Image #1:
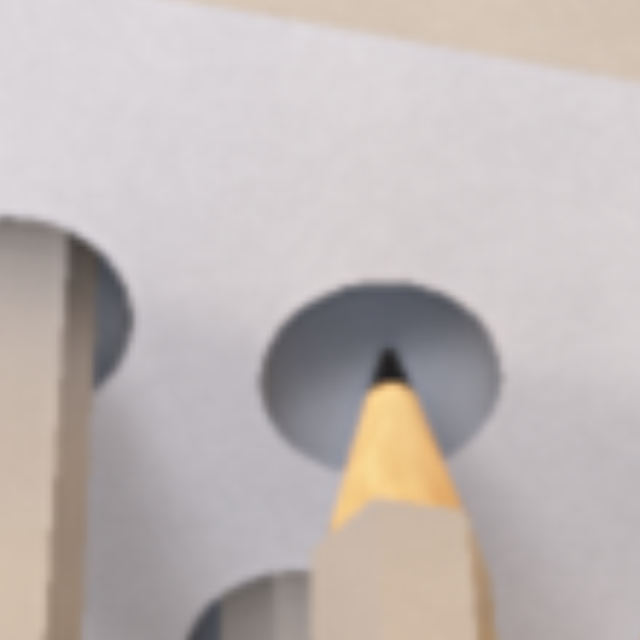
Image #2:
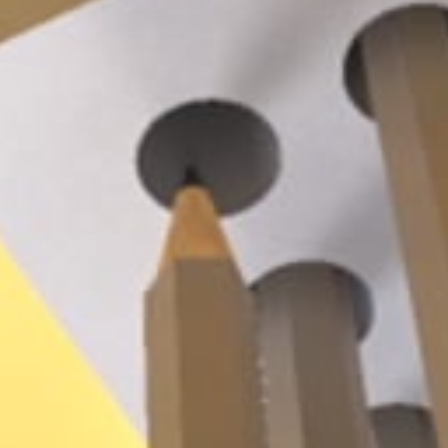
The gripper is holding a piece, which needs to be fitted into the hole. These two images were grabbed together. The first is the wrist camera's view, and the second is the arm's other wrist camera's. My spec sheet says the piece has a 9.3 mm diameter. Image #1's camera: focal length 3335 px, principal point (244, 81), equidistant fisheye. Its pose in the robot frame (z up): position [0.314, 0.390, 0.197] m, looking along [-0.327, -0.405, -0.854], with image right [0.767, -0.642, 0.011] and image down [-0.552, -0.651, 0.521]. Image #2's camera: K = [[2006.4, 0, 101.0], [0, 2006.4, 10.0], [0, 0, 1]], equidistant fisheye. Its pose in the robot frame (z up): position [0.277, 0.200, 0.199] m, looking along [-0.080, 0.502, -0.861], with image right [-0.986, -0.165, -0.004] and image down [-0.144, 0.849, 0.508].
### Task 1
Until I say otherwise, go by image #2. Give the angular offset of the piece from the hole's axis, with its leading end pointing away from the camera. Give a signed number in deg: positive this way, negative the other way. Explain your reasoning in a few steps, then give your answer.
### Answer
If it were straight, the piece would be seen about 35° from end-on
It's seen about 36° from end-on
Its back end leans 36 - 35 = 1° further from the camera, so its leading end points nearer to the camera
So: -1
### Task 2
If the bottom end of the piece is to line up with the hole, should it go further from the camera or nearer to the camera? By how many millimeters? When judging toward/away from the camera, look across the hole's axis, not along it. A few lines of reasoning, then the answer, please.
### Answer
Image #2: leading end at (191, 169), hole at (209, 160)
Image #1: leading end at (388, 355), hole at (381, 380)
Let g be the gap along the axis, d the offset away from image #2's camera, and s the offset to the right in image #2
s ≈ -1.7 mm
In image #2 it looks 0.7 mm out along the axis: 0.57 g + 0.82 d + 0.01 s = 0.7
In image #1 it looks -1.3 mm out along the axis: 0.6 g - 0.52 d + 0.61 s = -1.3
Solving: g = 0.2 mm, d = 0.7 mm
So: 0.7 mm nearer
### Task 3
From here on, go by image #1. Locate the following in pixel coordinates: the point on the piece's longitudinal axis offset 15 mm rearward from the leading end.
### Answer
(399, 528)
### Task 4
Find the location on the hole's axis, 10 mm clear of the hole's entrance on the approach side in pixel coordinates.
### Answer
(389, 494)
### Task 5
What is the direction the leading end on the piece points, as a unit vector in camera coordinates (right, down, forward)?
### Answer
[0.00, -0.52, 0.86]
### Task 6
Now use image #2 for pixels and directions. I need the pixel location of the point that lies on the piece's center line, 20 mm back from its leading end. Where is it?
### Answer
(200, 311)
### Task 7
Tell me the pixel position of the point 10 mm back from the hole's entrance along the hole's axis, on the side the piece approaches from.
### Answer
(213, 226)
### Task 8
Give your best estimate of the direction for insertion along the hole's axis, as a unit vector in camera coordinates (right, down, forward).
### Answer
[0.00, -0.51, 0.86]
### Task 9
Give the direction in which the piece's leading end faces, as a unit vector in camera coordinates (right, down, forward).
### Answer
[0.00, -0.52, 0.86]
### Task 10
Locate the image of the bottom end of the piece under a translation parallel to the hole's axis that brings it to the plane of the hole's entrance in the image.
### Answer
(191, 168)
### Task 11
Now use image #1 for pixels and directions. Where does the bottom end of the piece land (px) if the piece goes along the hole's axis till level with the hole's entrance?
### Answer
(388, 354)
